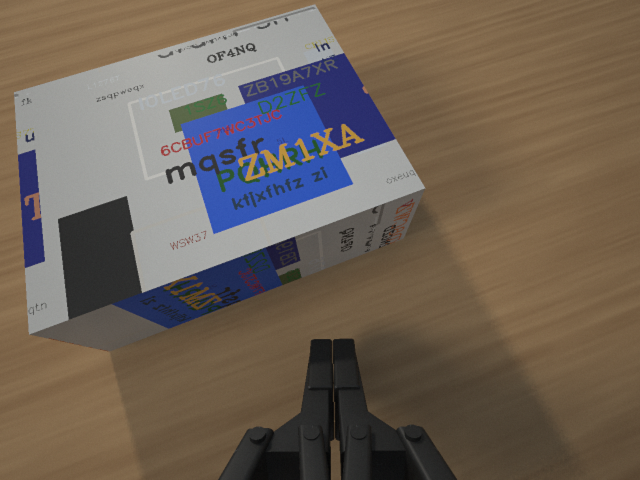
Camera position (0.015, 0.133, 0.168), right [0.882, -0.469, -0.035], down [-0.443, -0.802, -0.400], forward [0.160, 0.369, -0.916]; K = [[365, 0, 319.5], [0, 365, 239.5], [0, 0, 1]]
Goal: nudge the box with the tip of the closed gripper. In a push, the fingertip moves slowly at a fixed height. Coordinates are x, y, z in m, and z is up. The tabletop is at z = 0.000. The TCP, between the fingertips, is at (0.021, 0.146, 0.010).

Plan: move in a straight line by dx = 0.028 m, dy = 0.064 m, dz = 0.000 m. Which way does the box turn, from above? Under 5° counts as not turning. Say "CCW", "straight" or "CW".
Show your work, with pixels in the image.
The push goes from (332, 363) to (319, 212).
In the image, it goes mostly up.
The center of mass is at (217, 168). Projected to the push's height, it's at (225, 184).
The push's line passes right of the center of mass.
Pushing up, right of the center of mass, turns it counterclockwise.
Answer: CCW

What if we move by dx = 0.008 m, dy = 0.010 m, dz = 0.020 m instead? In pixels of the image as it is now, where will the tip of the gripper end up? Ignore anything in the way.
(338, 321)

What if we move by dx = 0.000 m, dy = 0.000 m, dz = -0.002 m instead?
(333, 363)

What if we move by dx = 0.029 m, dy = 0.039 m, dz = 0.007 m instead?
(348, 246)
